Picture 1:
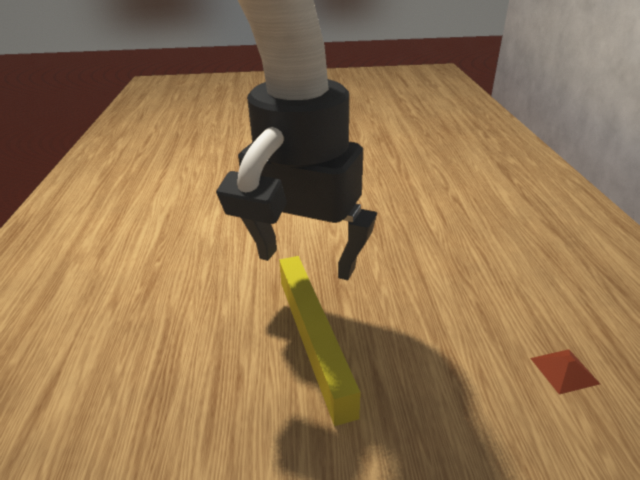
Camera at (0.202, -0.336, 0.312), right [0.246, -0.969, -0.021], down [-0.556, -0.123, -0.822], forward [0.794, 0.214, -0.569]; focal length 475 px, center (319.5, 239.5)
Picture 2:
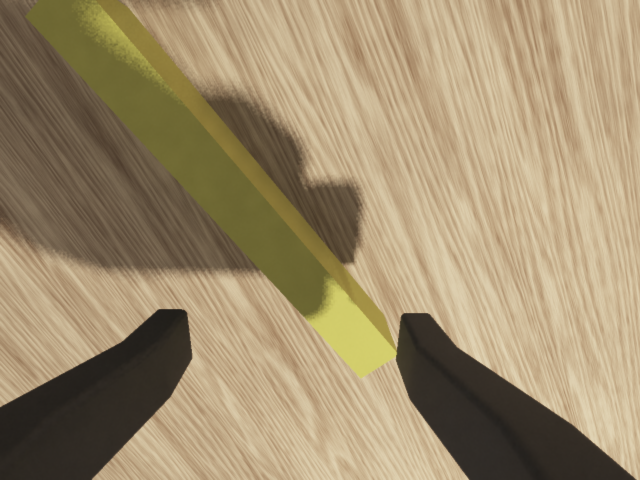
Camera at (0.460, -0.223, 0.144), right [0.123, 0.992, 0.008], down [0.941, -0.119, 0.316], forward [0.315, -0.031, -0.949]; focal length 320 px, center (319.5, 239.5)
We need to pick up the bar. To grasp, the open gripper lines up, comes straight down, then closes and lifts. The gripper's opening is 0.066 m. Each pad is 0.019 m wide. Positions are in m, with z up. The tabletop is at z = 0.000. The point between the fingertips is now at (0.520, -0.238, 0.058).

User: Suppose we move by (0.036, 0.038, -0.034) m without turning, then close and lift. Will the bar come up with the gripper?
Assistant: No
